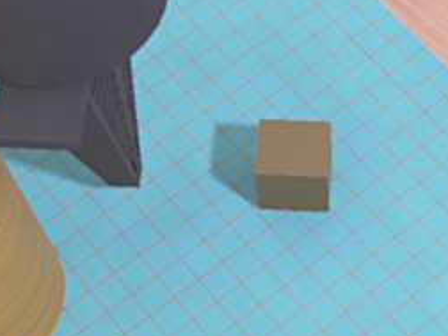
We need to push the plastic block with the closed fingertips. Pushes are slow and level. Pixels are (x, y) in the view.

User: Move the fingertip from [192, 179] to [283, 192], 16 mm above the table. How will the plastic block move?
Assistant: It slides, and turns counterclockwise by about 25° (seen from above).

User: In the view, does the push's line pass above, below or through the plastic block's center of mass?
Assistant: Below it
